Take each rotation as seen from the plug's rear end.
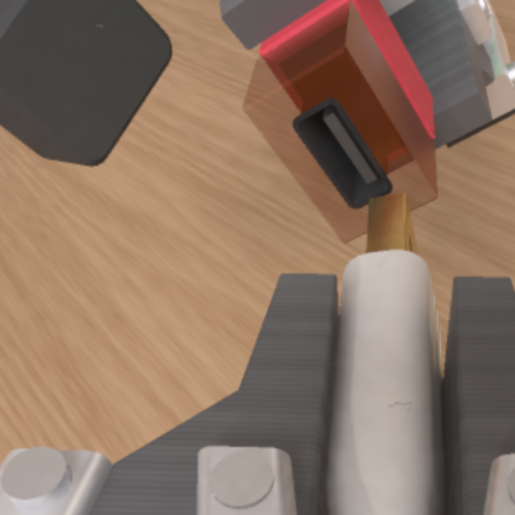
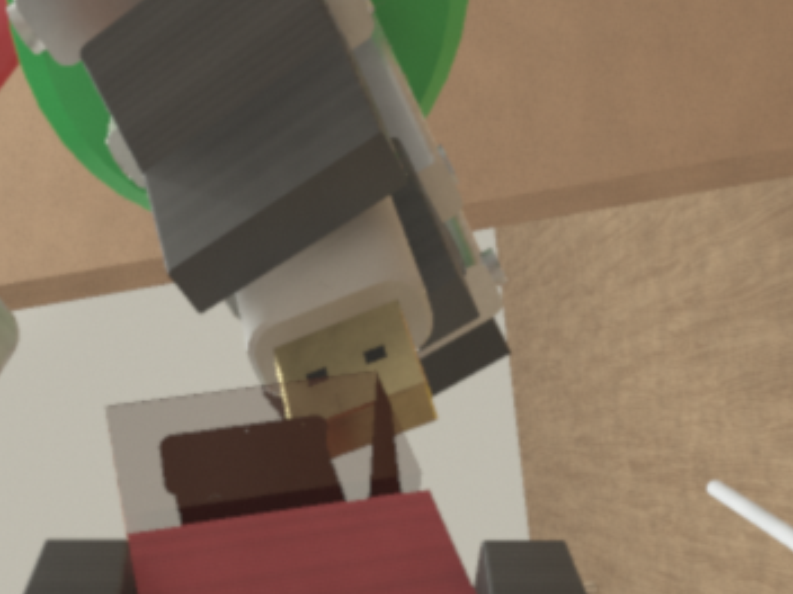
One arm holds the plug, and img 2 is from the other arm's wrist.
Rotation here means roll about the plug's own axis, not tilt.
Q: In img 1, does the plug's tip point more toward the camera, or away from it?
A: Away

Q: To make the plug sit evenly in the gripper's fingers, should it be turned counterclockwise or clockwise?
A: Clockwise

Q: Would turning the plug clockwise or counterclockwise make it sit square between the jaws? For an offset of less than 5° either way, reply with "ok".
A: Clockwise
